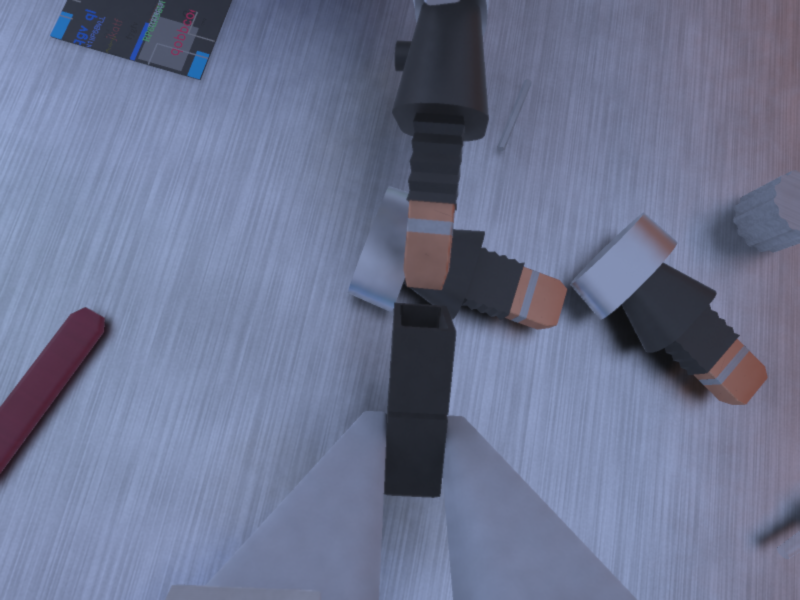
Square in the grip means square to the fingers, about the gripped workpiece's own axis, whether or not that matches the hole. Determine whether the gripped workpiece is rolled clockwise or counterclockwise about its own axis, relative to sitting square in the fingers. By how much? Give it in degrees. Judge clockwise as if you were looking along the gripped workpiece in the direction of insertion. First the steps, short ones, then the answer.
Across its leading end, its midline runs from (410, 283) to (442, 286)
Square in the fingers, that would run from (410, 283) to (442, 286)
So it's rolled about 0°
Answer: 0 degrees

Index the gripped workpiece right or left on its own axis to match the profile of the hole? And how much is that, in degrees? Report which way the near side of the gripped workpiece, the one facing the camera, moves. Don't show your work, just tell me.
right, 8 degrees

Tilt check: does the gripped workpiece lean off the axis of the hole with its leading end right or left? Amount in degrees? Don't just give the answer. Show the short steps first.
Leading end at (426, 285)
50 mm back along its center line: (450, 33)
If it were straight, that would be at (447, 22)
The difference has a component of 3.4 px right
At about 5.23 px/mm, that's 3.4 / 5.23 = 0.7 mm
Its tail end leans asin(0.7 / 50) = 1° that way, so its leading end points left
Answer: left, 1 degree

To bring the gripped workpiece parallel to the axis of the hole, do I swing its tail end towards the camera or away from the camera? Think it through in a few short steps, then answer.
Leading end at (426, 285)
50 mm back along its center line: (450, 33)
If it were straight, that would be at (447, 22)
The difference has a component of 8.8 px away from the camera
At about 1.6 px/mm, that's 8.8 / 1.6 = 5.5 mm
Its tail end leans asin(5.5 / 50) = 6° that way, so its leading end points towards the camera
Answer: towards
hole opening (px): (422, 315)
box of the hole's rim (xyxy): [400, 304, 448, 329]
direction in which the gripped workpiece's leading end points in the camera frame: [-0.09, 0.99, 0.13]
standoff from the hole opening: 6.6 mm
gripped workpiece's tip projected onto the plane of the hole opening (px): (423, 315)
